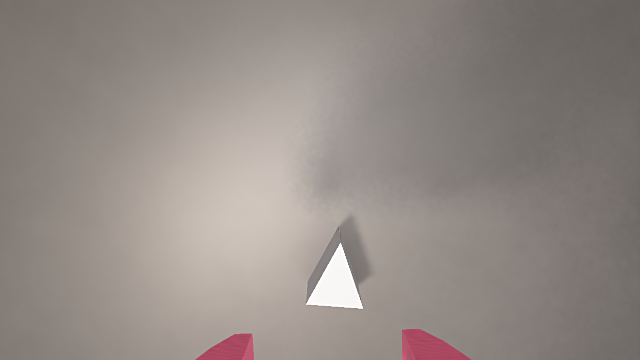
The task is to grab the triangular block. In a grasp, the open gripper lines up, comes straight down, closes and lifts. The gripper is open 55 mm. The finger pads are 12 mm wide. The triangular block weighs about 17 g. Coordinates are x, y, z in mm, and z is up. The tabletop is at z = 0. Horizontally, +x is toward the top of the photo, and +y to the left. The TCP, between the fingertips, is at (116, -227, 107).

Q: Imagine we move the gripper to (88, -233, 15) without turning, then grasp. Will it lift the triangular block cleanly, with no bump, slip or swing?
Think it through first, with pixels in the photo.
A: Open fingertips: (290, 299) and (380, 297)
Their height above the table: 15 mm
Way in: clear.
The fingers overlap it by 15 mm from their tips.
Width at the pads: 31 mm
Once gripped, the pads press on it head-on.
Weight: about 17 g
Center of mass: (335, 274), 12 mm horizontally from the middle of where it's gripped
The pads can hold that.
Answer: Yes.
